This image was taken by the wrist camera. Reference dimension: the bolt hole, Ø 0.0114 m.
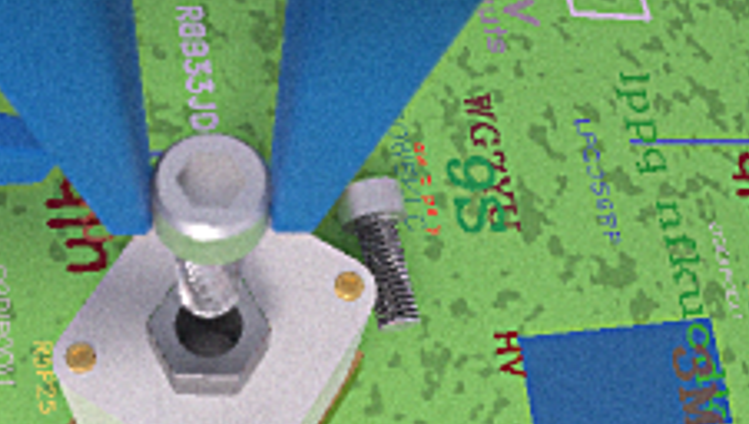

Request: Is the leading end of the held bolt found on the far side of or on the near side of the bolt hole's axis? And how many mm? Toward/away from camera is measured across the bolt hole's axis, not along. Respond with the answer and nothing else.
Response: Far side, 0.8 mm

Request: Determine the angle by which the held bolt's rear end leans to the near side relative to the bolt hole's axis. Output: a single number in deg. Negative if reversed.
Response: 0

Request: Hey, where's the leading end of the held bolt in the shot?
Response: (208, 288)

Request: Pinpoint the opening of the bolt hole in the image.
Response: (208, 325)

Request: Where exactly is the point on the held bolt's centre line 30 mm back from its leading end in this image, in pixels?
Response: (211, 192)

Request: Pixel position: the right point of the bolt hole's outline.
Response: (243, 325)

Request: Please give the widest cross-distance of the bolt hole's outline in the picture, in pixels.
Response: 69 px

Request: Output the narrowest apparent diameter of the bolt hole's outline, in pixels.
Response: 64 px

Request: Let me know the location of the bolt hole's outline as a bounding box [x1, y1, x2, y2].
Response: [174, 293, 243, 357]

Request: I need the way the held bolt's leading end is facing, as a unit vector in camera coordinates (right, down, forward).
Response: [-0.01, 0.41, 0.91]

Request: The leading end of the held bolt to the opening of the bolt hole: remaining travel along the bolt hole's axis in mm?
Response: 13.4 mm

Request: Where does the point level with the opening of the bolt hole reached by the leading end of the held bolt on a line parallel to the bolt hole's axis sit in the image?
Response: (208, 320)

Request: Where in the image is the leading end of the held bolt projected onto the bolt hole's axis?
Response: (208, 292)

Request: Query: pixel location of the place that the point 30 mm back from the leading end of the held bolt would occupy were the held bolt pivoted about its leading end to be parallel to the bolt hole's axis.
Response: (209, 193)

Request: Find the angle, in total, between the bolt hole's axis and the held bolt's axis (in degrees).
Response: 1°
